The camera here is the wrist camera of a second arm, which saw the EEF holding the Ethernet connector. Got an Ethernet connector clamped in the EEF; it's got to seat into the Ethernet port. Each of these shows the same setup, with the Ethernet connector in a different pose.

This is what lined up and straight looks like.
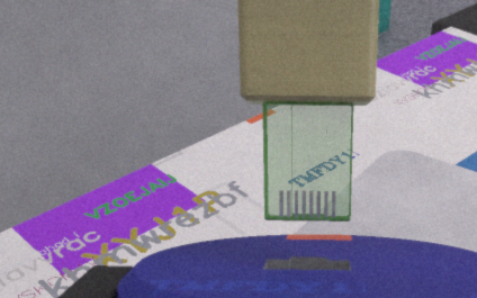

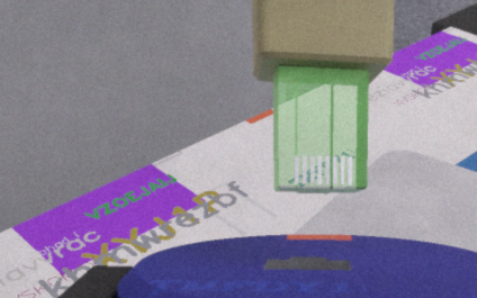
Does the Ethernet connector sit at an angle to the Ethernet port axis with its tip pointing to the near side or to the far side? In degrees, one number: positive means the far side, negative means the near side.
-9

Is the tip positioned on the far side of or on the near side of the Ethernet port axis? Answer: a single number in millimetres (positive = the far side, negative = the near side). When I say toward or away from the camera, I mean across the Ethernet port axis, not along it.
-2

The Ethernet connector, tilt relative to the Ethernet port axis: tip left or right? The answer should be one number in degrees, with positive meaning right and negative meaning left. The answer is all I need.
0

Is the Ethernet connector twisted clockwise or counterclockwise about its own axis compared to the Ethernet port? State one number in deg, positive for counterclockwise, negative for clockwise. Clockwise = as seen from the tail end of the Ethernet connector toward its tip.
+10

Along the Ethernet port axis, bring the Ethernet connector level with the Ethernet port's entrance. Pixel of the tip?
x=318, y=267

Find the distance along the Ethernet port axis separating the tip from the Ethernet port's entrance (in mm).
11

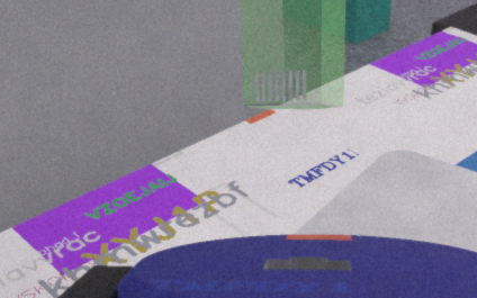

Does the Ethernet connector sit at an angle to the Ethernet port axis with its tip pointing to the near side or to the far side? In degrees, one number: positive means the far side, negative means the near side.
-1

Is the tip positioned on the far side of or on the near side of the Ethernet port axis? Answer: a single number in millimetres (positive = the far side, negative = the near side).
0

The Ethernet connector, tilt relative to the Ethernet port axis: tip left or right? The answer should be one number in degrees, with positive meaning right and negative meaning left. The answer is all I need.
0

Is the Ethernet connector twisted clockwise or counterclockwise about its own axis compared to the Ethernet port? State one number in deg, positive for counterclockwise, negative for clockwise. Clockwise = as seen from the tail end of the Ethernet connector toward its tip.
-27

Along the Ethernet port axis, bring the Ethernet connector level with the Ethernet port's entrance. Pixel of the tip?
x=293, y=264

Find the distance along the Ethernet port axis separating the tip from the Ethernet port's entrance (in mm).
21

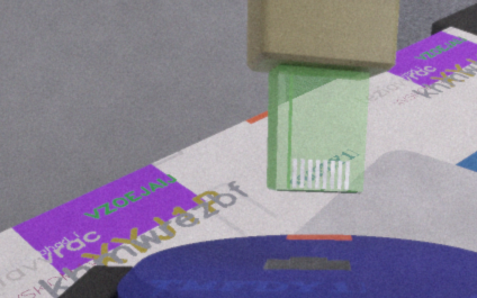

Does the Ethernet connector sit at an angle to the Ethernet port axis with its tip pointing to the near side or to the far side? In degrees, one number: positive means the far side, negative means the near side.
-3

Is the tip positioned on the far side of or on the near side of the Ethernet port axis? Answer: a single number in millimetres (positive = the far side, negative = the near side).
-3

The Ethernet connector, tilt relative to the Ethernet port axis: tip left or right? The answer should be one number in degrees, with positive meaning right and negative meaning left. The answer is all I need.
-2

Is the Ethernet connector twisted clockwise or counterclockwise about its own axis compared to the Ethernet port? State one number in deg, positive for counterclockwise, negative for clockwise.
+16

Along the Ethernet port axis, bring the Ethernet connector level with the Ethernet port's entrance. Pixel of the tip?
x=313, y=268

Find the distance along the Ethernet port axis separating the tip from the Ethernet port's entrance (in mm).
10

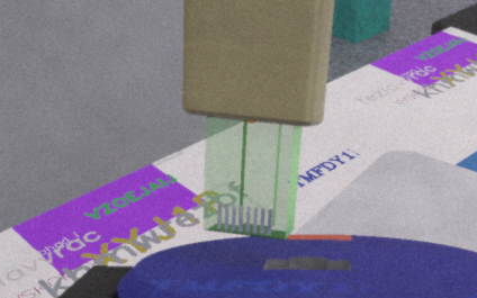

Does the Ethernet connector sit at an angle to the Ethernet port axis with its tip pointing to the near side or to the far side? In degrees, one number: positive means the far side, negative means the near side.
+3

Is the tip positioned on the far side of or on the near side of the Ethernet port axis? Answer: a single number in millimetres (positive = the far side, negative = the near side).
+1

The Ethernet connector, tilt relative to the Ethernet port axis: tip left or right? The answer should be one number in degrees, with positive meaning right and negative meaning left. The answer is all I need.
-5

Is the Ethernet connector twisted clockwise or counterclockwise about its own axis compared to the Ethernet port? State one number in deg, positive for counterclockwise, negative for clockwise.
-7

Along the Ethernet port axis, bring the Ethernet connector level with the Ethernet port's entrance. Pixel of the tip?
x=250, y=262

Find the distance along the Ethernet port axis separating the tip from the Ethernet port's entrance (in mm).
5

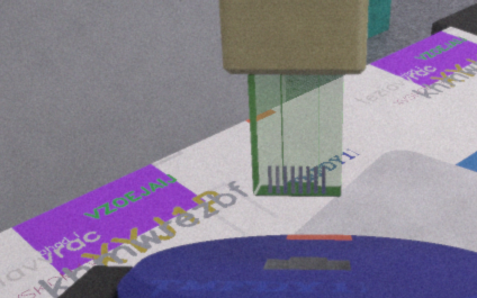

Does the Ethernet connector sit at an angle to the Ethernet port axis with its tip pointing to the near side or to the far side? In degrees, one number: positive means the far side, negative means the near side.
+9

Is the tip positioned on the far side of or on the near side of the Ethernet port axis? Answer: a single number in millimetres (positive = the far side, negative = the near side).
-1

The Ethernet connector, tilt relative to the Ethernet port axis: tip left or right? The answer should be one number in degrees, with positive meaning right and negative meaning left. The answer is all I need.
+1

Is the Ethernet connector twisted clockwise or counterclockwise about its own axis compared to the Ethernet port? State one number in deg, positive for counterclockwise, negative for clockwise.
-2

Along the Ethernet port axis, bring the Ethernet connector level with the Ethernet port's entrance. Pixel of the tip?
x=298, y=266

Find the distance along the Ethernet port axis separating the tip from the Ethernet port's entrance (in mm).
10
